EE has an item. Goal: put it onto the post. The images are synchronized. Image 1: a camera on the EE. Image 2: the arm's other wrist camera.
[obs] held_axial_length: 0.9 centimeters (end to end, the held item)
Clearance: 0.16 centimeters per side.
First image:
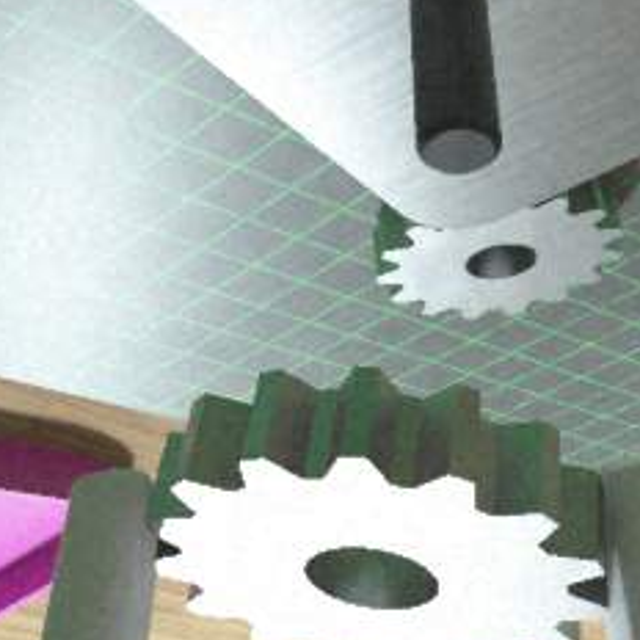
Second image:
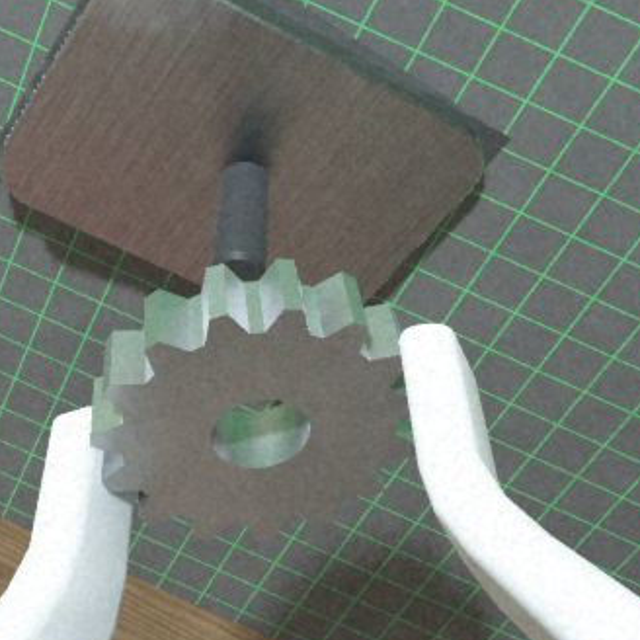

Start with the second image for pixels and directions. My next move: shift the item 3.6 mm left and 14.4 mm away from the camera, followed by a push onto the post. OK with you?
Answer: No. Tilt the item's rear end 8° left and 2° away from the camera, pivoting on its leading end. Then make that move, and guide it straight on.
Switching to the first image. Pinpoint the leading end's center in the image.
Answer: (382, 490)
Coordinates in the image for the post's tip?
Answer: (459, 152)
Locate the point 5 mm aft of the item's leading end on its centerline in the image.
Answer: (376, 541)
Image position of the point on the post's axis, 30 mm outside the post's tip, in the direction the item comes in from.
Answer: (478, 401)
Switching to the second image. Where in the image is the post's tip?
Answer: (238, 275)
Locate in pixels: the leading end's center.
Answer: (254, 380)
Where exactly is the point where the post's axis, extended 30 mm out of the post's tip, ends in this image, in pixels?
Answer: (227, 426)
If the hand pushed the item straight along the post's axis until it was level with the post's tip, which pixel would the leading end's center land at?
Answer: (262, 215)
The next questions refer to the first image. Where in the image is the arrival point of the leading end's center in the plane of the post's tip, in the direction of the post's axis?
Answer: (378, 215)
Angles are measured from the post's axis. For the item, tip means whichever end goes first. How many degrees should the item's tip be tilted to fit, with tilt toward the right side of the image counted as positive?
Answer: -8°
